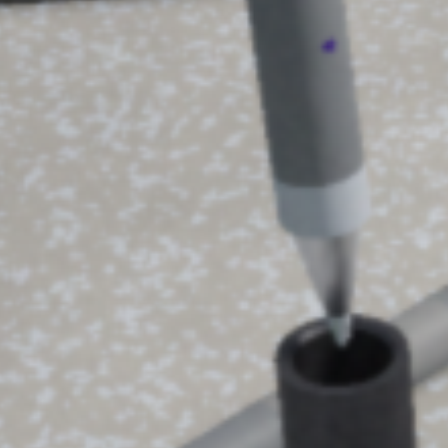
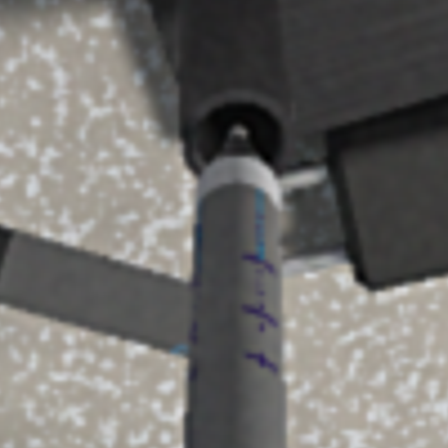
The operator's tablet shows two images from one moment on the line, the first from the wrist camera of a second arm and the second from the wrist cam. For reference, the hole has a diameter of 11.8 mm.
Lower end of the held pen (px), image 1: (342, 342)
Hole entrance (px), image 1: (342, 353)
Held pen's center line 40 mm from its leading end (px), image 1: (300, 42)
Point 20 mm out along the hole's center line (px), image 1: (329, 213)
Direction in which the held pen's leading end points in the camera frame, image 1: [0.07, 0.85, 0.52]
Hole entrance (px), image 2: (238, 142)
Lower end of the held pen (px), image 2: (237, 130)
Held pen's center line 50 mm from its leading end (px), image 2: (236, 338)
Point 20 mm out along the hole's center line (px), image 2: (245, 225)
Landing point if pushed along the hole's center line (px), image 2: (237, 129)
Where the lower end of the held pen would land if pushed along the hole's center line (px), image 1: (342, 343)
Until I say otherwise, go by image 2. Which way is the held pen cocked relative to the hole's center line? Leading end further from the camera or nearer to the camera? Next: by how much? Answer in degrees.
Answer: Further, 4°
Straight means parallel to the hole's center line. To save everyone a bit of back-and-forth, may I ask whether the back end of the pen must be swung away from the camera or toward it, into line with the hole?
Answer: Away
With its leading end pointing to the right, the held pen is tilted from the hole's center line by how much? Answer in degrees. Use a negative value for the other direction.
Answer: 2
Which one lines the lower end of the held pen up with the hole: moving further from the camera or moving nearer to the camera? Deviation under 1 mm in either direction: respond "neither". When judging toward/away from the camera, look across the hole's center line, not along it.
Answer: Further
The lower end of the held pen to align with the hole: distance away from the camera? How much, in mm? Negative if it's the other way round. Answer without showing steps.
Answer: 2.1
